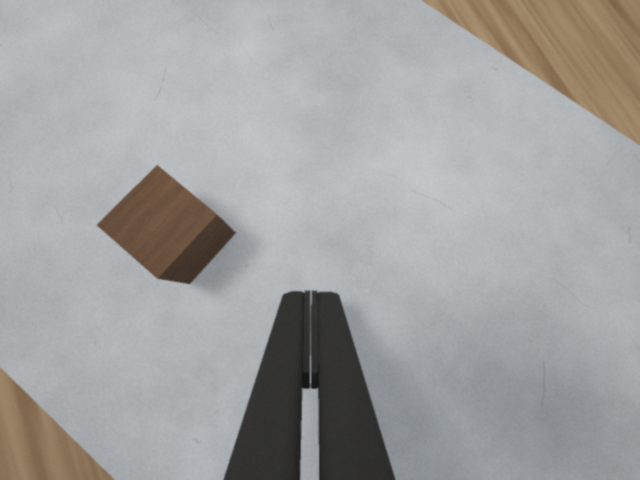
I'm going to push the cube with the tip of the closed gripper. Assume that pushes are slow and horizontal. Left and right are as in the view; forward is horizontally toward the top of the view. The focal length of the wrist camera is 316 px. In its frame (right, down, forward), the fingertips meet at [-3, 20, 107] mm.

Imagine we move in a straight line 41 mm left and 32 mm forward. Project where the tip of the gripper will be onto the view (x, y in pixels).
[196, 207]

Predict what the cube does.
It slides, and turns counterclockwise by about 35° (seen from above).
